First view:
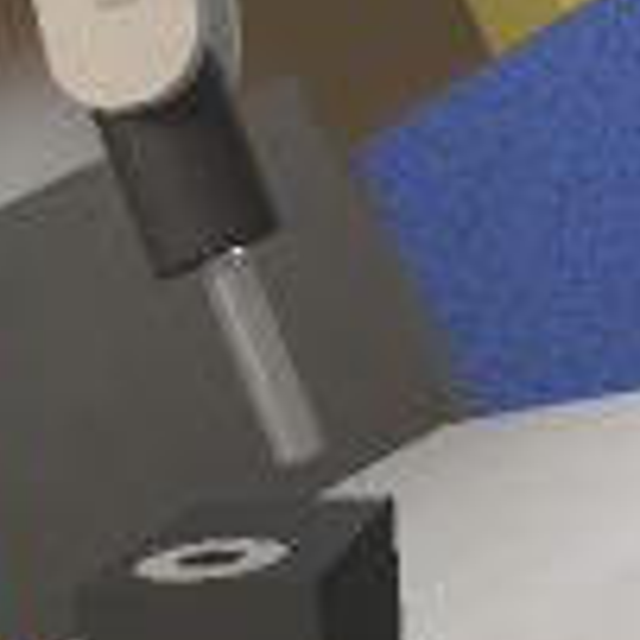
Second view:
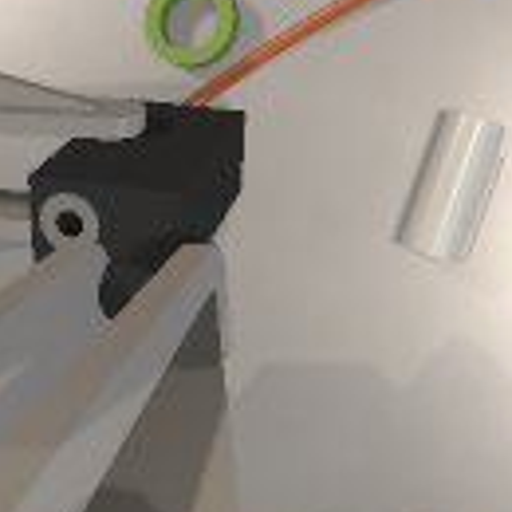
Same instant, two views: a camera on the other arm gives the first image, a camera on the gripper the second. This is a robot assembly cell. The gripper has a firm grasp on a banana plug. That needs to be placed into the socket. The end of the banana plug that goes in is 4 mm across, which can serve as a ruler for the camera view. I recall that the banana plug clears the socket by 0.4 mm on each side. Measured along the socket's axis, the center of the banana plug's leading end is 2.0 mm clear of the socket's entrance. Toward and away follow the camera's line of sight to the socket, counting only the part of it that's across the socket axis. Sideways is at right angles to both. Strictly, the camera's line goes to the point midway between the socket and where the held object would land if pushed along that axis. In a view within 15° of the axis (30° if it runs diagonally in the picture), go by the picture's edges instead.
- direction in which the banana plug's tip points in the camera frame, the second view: [0.02, -0.17, 0.99]
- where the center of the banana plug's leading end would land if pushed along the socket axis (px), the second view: (212, 246)
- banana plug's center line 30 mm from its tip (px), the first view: (166, 116)
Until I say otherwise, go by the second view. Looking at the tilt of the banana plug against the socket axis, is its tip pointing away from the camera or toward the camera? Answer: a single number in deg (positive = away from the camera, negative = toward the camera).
16
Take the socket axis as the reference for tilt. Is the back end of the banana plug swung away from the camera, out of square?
No
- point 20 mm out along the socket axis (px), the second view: (15, 282)
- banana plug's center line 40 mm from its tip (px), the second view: (128, 295)
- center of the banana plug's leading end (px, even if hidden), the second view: (208, 252)
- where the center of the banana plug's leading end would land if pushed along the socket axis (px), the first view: (306, 486)
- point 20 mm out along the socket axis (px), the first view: (186, 253)
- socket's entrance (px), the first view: (211, 559)
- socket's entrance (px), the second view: (69, 223)
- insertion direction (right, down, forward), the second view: [0.08, -0.47, 0.88]
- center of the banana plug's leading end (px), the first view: (304, 462)
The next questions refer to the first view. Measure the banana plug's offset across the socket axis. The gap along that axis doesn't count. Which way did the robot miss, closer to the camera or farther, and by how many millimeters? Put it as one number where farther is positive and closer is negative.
+22.0 mm
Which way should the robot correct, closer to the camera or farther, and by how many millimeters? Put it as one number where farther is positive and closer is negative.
-22.0 mm
